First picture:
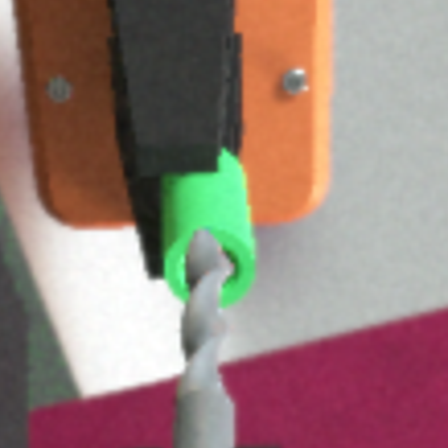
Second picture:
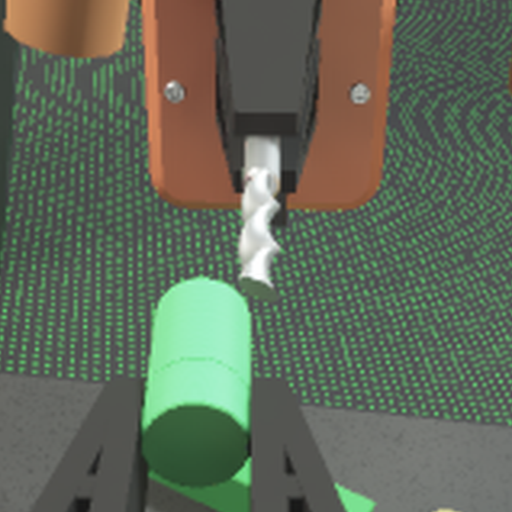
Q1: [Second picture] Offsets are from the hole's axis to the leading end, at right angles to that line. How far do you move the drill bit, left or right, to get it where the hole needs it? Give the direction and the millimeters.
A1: 6.7 mm left

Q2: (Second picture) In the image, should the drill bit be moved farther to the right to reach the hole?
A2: No

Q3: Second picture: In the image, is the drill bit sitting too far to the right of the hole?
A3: Yes

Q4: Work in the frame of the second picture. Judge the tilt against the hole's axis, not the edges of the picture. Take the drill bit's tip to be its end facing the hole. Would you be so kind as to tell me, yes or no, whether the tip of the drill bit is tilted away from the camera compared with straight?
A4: No

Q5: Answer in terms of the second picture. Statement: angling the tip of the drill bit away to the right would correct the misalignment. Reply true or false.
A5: true

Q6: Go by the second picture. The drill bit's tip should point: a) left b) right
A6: b

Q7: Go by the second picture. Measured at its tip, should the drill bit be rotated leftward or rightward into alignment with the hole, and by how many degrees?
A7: Rightward, 2°
